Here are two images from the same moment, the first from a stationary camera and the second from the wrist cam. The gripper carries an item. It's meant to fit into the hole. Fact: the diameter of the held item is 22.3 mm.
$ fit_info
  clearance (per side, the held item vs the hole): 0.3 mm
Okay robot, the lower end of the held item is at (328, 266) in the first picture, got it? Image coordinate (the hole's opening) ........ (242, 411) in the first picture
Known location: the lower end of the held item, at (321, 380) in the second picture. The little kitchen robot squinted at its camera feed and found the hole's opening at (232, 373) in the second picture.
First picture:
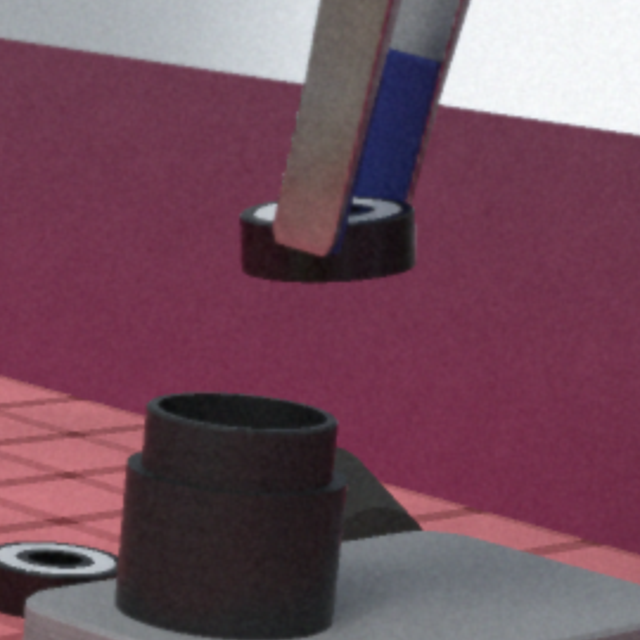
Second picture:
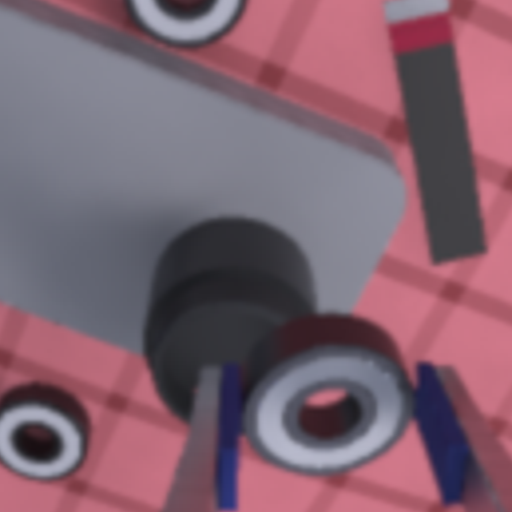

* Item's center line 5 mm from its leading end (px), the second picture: (327, 404)
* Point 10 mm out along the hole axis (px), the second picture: (231, 409)
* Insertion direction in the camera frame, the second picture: [-0.01, -0.31, 0.95]
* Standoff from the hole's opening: 22.8 mm
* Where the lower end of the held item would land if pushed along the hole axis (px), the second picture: (310, 297)
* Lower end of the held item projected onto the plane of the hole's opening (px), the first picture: (310, 440)

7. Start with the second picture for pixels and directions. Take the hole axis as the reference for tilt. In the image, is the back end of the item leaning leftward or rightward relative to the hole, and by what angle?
Rightward, 4°

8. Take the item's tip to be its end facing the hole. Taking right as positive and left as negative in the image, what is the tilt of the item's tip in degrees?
-4°

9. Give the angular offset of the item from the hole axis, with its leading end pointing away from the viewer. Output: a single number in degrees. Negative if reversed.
-6

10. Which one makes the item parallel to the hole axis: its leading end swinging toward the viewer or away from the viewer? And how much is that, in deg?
Away, 6 degrees

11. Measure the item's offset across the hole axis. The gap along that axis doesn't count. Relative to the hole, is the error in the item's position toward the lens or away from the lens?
Toward the lens

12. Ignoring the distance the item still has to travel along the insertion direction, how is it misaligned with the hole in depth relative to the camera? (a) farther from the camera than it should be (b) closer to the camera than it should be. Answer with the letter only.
b
